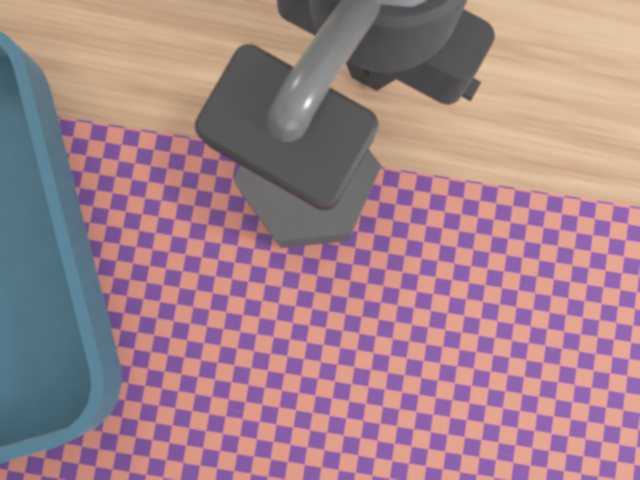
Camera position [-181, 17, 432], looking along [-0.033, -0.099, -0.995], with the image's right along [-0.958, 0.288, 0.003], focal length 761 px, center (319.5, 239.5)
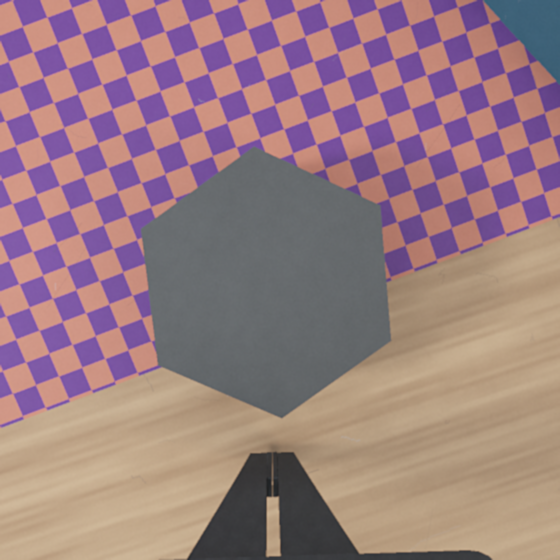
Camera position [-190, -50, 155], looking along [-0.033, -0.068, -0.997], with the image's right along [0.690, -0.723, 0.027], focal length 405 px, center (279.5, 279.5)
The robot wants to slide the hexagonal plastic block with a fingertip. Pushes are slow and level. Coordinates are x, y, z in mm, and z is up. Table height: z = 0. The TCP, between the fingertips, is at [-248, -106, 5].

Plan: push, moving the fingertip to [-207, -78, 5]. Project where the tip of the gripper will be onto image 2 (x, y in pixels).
[293, 333]

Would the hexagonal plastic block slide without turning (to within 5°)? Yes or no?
No

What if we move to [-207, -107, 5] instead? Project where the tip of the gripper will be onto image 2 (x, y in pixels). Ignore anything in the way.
[347, 387]

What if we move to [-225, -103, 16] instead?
[309, 424]

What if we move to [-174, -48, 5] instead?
[296, 214]
